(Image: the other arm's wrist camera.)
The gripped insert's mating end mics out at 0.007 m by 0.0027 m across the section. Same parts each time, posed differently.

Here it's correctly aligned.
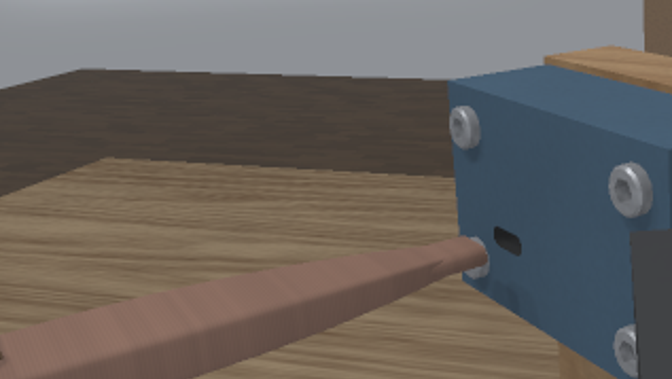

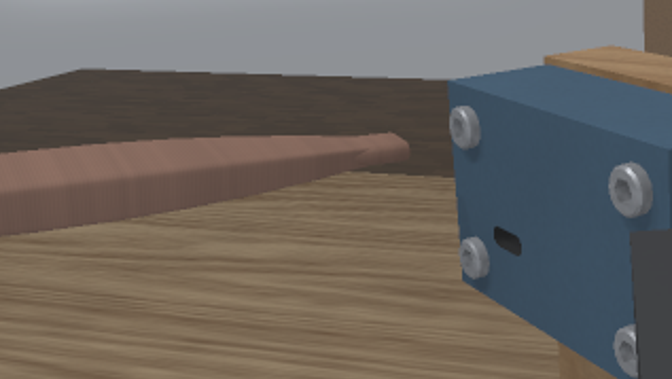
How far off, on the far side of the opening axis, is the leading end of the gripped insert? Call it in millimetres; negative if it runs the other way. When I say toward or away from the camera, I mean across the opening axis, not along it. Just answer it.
13
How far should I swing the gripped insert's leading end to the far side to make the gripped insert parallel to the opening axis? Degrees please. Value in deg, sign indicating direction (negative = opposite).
-1
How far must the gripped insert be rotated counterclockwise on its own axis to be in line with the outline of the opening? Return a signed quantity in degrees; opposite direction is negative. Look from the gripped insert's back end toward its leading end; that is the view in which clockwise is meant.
5
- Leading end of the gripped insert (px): [399, 146]
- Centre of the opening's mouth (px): [507, 240]
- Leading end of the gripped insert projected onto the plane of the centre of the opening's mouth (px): [439, 138]

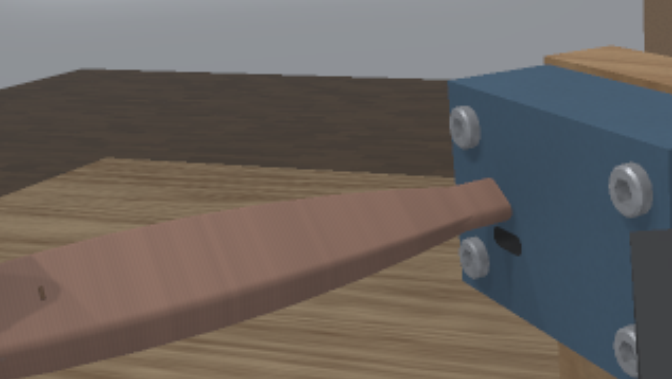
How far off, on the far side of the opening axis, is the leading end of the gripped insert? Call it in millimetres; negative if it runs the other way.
-2
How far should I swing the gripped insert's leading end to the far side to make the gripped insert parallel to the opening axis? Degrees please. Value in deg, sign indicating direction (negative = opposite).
3
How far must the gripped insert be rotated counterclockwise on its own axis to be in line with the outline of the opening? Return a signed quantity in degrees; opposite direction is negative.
28
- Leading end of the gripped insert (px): [499, 198]
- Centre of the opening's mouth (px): [507, 240]
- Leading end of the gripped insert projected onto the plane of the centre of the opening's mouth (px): [501, 198]

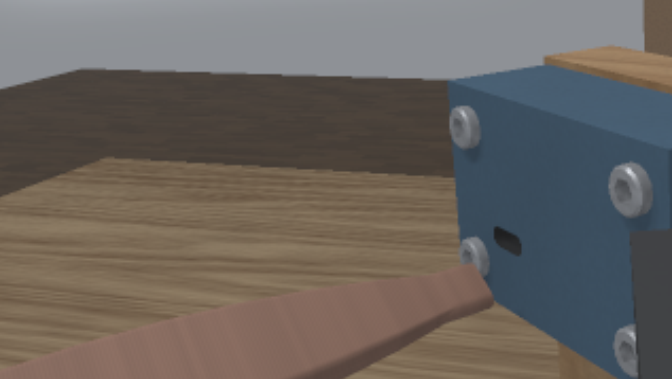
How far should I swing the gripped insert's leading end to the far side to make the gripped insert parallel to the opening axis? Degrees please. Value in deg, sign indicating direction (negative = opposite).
0
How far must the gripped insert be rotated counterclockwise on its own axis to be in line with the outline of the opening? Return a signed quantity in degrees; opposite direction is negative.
32
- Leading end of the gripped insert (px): [481, 284]
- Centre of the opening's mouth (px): [507, 240]
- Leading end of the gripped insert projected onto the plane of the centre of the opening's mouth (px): [515, 274]

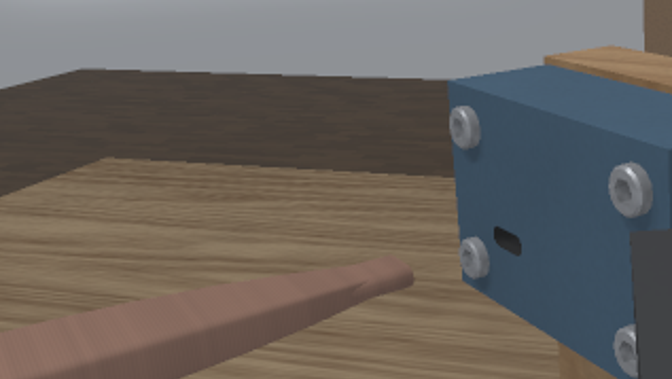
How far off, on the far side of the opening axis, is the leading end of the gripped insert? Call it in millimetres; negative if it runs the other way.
0
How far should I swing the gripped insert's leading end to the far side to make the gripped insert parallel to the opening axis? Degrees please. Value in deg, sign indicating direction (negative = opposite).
0
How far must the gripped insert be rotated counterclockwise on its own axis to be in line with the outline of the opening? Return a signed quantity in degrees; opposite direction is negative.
0
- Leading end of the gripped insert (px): [402, 270]
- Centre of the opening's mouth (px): [507, 240]
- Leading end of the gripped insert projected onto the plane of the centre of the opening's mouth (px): [507, 240]

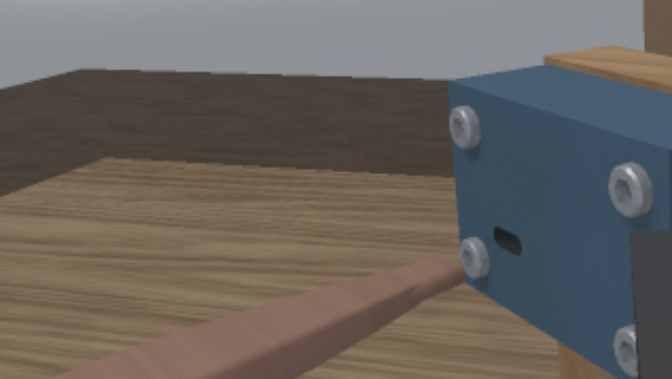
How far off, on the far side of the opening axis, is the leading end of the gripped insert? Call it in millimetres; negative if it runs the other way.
-3
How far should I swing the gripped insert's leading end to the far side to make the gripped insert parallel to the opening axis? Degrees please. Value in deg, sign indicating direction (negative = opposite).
-3
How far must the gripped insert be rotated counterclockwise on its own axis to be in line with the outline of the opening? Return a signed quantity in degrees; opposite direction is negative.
-1
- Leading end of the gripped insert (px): [451, 267]
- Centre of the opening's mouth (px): [507, 240]
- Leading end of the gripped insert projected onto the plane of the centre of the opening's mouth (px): [521, 247]

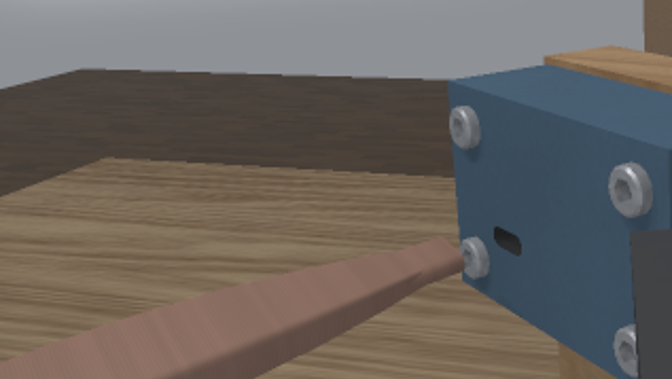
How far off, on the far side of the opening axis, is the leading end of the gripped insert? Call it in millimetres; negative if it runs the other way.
4
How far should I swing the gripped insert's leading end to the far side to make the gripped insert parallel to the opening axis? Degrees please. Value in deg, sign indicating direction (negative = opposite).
2
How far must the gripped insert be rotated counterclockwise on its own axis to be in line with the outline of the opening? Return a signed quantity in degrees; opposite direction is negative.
12
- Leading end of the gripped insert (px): [452, 253]
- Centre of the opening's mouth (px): [507, 240]
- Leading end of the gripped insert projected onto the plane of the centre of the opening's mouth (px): [494, 241]
